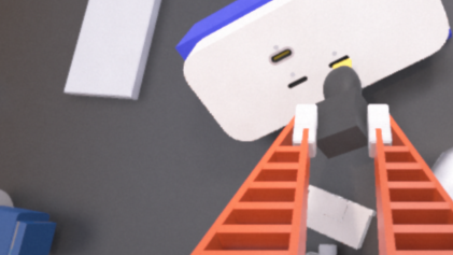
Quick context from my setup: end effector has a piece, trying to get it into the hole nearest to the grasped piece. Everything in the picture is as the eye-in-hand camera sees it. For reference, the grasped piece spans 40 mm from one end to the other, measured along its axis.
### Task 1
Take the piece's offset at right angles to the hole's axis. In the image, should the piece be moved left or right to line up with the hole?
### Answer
Left
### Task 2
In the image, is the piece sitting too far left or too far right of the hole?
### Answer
Right
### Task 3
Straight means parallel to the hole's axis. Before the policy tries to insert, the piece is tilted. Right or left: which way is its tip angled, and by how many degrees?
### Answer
Right, 6.7 degrees
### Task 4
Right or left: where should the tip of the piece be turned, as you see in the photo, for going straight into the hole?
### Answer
left
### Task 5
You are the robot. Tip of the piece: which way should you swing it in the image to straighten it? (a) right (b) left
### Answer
b
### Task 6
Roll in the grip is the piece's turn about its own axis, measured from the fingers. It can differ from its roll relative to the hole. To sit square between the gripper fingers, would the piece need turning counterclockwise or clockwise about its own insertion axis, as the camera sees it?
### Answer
Clockwise
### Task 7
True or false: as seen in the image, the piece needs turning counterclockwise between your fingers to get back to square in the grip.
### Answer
False
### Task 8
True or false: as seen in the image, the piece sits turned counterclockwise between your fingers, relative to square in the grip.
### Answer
True
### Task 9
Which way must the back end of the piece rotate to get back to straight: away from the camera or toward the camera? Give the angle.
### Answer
Toward the camera, 16.5°
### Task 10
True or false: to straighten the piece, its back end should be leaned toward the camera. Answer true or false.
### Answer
true
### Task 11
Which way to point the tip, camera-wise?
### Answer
Away from the camera.
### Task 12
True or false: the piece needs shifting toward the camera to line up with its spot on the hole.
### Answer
False
